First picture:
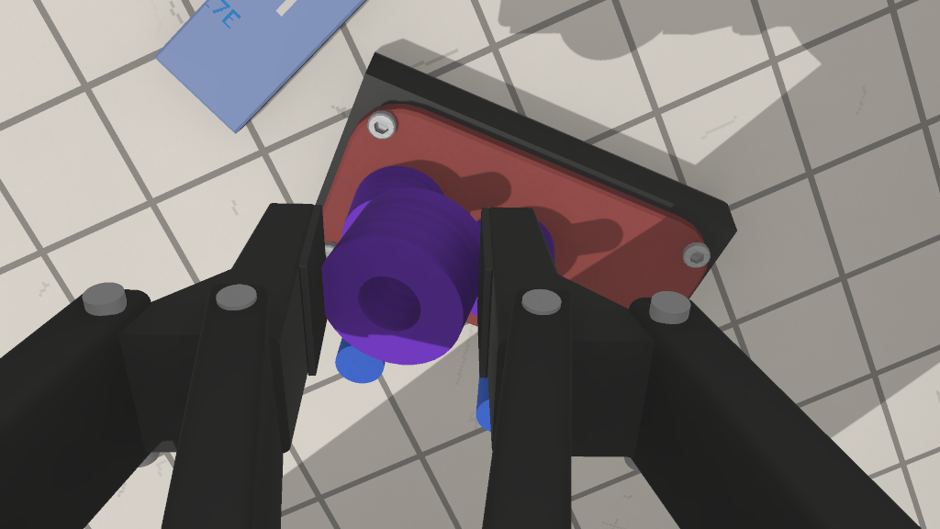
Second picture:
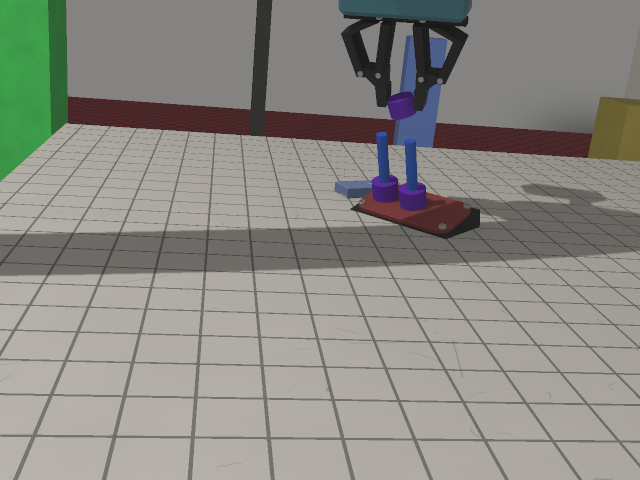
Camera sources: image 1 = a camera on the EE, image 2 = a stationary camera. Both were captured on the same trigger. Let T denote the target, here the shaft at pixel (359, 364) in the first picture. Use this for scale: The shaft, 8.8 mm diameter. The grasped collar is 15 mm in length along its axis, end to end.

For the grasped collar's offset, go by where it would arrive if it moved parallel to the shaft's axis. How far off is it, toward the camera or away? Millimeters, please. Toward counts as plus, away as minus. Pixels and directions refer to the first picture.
+30.9 mm
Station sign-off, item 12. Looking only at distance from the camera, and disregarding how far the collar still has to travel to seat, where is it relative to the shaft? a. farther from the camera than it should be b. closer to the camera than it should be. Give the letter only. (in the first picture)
b
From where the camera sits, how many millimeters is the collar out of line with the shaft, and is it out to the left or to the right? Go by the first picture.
5.7 mm, to the right
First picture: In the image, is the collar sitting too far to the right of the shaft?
Yes
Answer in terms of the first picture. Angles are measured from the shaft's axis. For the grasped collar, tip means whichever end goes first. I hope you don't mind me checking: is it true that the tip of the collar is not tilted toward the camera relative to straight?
No
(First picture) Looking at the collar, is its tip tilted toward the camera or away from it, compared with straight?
toward
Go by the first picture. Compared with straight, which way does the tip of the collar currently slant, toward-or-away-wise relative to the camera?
Toward the camera
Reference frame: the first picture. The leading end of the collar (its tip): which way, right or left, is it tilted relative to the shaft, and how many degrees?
Right, 11.3°
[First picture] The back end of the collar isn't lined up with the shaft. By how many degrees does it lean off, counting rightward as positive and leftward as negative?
-11.3°
